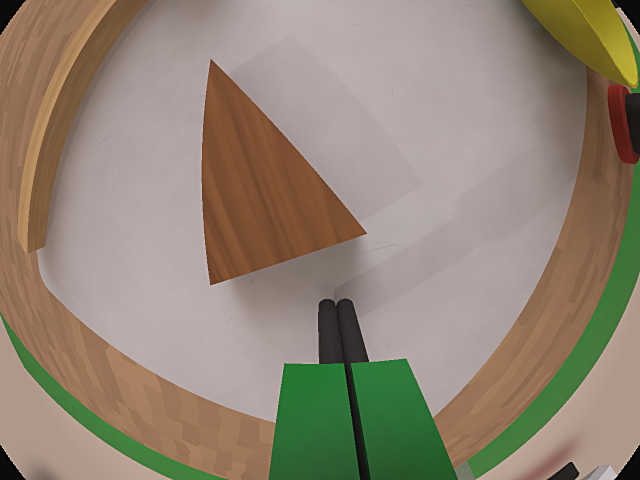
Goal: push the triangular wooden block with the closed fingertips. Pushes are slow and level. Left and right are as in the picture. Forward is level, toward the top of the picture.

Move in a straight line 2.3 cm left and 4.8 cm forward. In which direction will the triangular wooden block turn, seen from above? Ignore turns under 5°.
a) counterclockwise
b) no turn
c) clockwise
b

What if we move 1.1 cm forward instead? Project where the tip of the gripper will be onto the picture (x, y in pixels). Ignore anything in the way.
(336, 295)

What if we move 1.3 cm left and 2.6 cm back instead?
(309, 353)
